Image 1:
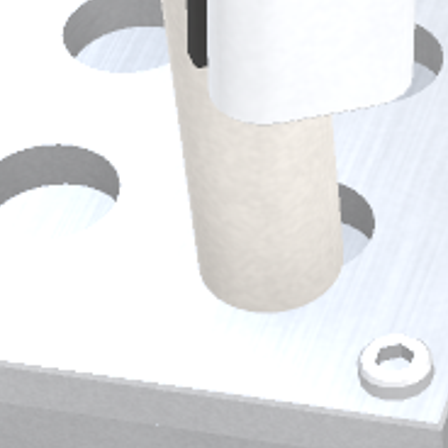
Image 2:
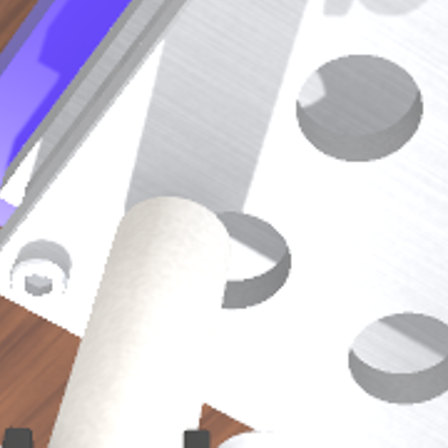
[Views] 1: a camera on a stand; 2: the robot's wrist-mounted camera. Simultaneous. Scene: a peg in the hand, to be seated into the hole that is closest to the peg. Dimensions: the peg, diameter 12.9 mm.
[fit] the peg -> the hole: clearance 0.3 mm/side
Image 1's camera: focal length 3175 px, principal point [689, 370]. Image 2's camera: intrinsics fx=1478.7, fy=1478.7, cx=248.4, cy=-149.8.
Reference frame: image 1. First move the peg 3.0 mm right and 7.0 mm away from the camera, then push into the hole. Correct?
Not yet. Swing the peg's back end 6° away from the camera, pivoting on its tip. Then make that move, and push it straight in.
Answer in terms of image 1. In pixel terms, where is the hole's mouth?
[300, 226]
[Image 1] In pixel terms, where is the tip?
[271, 258]
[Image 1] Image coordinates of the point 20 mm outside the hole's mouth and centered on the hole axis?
[279, 55]
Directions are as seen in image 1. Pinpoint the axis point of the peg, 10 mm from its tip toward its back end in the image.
[262, 180]
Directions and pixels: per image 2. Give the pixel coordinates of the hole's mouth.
[231, 261]
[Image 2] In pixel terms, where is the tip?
[173, 245]
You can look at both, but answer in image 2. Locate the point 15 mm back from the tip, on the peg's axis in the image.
[149, 340]
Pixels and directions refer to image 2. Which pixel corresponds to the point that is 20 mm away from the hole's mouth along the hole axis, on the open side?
[225, 392]
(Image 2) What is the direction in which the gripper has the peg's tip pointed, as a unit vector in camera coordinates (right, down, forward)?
[0.11, -0.39, 0.92]
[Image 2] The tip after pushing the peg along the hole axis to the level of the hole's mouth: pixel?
[174, 228]
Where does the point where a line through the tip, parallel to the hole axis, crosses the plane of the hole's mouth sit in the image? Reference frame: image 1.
[274, 282]
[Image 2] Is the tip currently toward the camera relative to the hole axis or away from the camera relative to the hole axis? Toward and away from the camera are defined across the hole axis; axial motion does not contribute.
toward
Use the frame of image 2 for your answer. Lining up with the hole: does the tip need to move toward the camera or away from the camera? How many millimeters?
4.0 mm away
